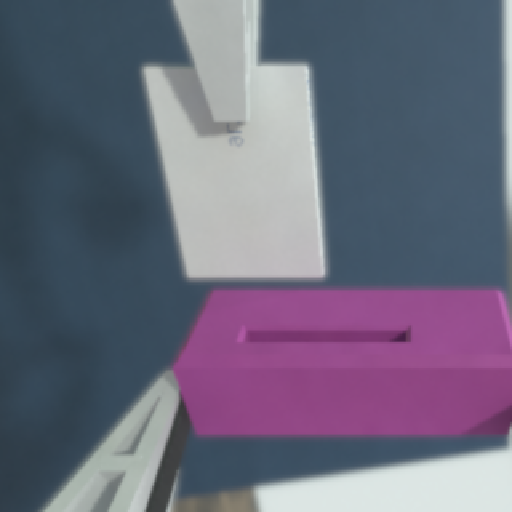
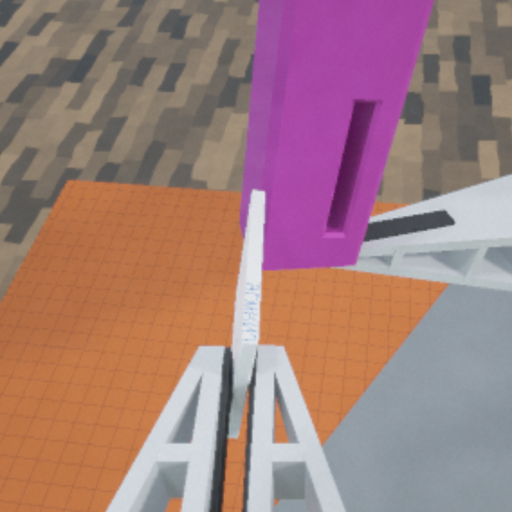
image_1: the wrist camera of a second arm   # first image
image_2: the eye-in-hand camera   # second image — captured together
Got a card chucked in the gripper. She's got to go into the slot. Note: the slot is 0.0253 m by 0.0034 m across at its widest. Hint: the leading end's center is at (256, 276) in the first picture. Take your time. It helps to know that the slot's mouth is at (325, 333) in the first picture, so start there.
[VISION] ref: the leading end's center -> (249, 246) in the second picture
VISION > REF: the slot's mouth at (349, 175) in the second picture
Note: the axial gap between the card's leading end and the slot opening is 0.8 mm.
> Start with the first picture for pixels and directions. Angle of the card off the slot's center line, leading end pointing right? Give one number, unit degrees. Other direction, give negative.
-2

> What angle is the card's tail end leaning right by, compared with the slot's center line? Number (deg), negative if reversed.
2

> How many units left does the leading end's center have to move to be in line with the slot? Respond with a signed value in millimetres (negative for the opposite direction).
-10

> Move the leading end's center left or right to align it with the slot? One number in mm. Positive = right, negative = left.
10

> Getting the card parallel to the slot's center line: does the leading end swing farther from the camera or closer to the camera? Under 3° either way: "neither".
Farther

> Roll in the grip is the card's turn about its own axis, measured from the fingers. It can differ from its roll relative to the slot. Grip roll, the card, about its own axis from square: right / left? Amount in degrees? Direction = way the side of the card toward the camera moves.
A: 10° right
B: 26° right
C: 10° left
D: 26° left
C

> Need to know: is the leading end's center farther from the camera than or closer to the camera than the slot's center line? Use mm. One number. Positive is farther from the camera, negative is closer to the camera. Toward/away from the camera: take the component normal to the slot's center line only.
19

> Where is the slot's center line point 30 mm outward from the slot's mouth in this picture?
(301, 126)

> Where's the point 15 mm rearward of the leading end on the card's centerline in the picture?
(243, 187)

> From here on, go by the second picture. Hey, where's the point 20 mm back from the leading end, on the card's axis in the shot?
(243, 332)

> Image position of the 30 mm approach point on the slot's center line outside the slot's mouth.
(409, 307)

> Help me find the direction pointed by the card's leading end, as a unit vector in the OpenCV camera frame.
[0.01, -0.77, 0.64]

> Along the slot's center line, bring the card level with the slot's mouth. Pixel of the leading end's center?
(248, 243)

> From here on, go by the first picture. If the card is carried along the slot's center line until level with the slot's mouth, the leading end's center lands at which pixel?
(257, 280)

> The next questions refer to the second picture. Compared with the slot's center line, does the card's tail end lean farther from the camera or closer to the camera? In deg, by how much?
5° closer

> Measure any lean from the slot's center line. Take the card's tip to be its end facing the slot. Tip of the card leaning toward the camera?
No
